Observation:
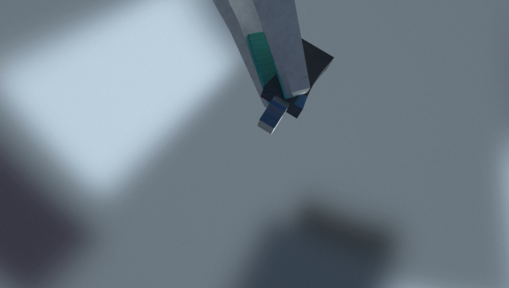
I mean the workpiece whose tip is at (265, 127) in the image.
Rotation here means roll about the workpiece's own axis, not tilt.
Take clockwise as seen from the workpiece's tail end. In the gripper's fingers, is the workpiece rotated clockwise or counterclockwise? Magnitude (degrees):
clockwise, 19 degrees
